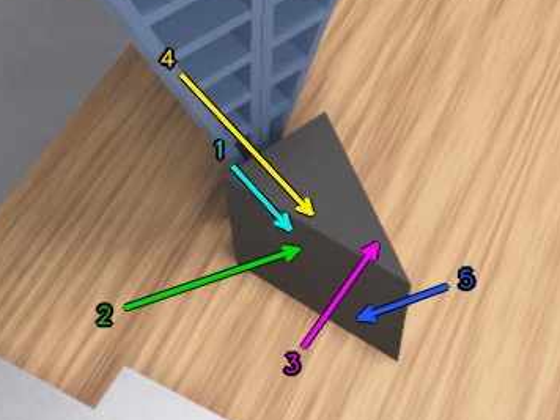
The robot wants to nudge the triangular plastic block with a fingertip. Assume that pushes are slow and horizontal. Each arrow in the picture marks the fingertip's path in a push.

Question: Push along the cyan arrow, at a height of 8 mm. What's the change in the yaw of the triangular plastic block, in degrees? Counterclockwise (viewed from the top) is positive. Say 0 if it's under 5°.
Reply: 0
